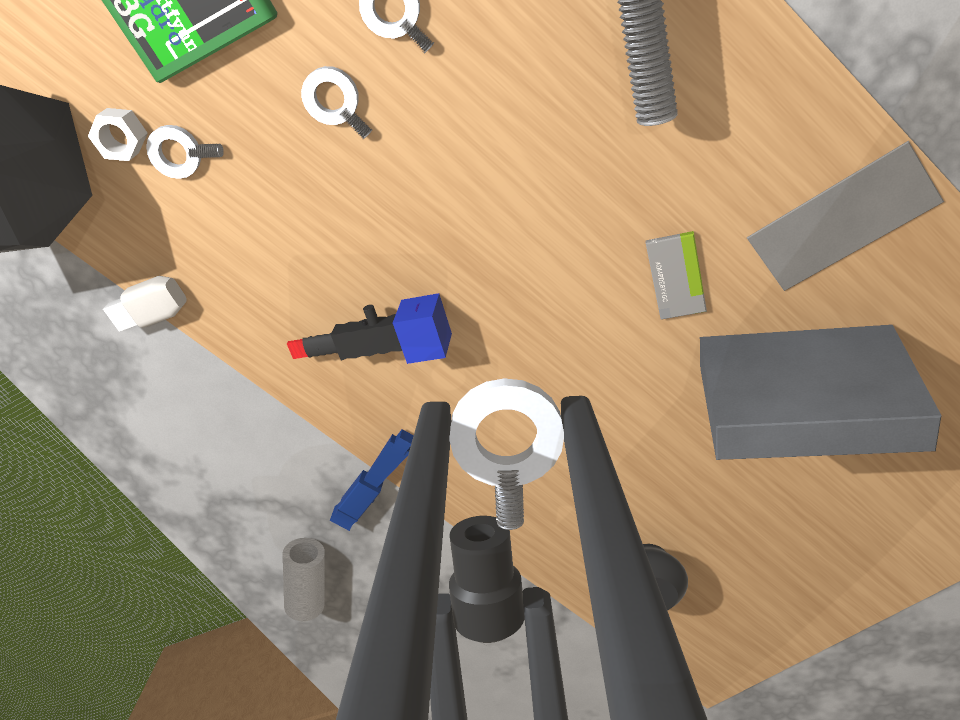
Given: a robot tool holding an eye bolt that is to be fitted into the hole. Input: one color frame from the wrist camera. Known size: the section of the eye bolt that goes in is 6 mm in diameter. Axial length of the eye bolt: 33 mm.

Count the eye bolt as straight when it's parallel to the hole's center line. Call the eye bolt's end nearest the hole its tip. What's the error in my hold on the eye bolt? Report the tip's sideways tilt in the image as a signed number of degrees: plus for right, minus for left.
-2.6°

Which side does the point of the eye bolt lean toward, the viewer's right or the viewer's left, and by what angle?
The viewer's left, 2.6°

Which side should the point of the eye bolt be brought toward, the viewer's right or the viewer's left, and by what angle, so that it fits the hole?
The viewer's right, 2.6°

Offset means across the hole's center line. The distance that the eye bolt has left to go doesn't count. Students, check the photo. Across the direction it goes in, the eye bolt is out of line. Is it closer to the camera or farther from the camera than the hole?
Farther

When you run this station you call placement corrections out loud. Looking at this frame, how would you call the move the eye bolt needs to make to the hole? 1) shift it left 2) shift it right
1

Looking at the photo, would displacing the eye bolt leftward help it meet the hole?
Yes
